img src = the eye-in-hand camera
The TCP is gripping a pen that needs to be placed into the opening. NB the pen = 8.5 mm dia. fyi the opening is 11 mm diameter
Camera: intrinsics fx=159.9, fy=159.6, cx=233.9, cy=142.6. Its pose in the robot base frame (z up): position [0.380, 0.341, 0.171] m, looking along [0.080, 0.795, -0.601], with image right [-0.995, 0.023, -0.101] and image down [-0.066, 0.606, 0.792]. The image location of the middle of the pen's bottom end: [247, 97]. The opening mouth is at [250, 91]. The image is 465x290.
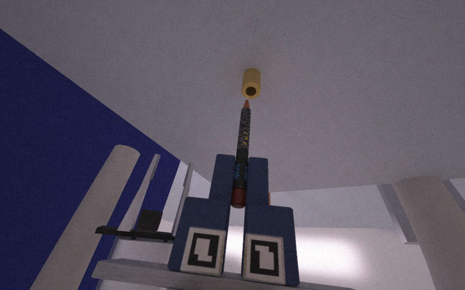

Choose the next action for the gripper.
Move the pen 3.1 mm right and 4.3 mm to the far side. Then guide it straight in.

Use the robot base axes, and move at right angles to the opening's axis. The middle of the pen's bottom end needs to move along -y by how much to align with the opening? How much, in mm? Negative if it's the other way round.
-4.4

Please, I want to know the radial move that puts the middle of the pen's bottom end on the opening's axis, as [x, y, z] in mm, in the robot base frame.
[-3.1, 4.4, 0.0]

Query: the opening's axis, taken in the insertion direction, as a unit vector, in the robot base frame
[0.00, 0.00, -1.00]

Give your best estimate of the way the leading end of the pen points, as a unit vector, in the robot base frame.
[0.00, 0.00, -1.00]
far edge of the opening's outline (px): [250, 95]
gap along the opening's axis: 15.8 mm
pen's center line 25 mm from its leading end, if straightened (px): [245, 115]
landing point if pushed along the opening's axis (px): [248, 87]
